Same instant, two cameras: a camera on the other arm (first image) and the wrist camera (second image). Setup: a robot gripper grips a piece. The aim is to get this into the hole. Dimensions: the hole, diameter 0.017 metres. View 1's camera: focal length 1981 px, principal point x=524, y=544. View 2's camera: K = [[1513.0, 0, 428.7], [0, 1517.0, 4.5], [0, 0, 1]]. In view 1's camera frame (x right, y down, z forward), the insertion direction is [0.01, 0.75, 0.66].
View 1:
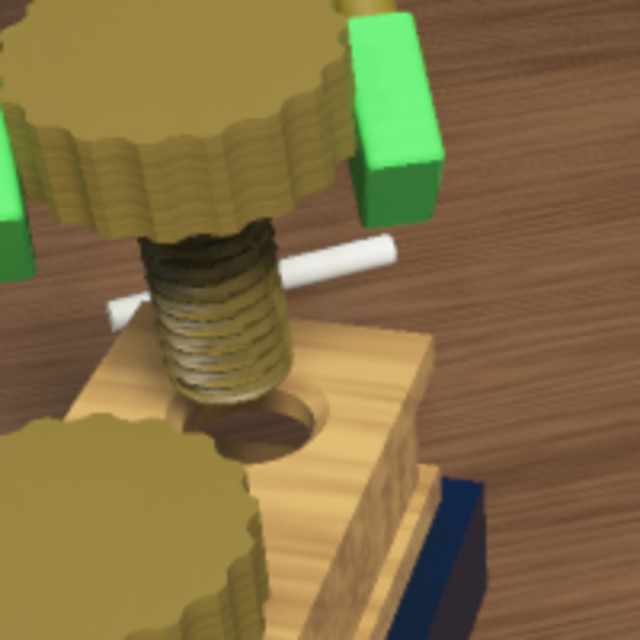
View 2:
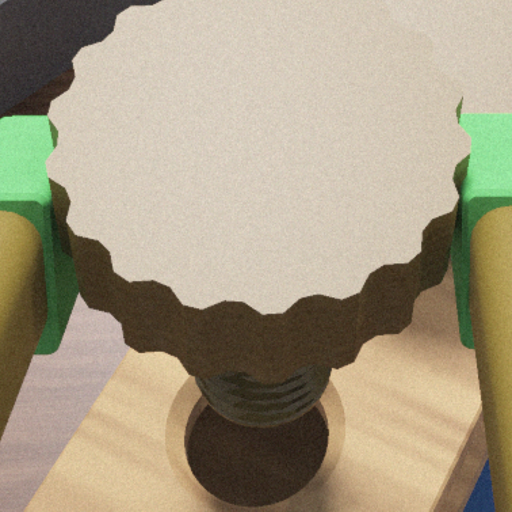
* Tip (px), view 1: x=231, y=366
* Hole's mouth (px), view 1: x=246, y=414
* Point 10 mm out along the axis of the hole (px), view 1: x=238, y=349
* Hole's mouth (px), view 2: x=255, y=428
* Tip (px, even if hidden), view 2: x=263, y=365
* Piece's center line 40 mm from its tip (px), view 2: x=261, y=158
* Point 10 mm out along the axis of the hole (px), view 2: x=250, y=393
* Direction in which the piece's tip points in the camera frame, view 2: [-0.08, 0.66, 0.75]
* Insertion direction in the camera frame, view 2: [-0.03, 0.62, 0.79]
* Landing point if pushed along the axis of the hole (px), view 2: x=268, y=401
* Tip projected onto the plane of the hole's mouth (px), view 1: x=239, y=431
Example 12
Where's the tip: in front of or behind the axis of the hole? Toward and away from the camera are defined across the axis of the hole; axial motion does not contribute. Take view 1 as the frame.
In front
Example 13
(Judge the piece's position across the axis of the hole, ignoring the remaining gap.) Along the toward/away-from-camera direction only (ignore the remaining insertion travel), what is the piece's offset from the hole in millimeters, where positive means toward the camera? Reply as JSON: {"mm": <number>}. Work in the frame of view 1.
{"mm": 3.4}
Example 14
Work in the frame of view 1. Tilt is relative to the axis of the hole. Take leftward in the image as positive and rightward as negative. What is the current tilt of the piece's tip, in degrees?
-3°
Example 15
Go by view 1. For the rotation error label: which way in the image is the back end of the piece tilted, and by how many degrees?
Left, 3°
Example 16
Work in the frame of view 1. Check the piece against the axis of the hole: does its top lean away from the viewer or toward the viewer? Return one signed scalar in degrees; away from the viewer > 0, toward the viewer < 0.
-4
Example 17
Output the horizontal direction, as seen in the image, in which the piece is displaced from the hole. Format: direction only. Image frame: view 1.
left
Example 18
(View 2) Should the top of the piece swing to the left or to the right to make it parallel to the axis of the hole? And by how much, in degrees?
Left, 3°
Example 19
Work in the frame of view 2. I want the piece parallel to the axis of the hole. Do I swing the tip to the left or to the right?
Right
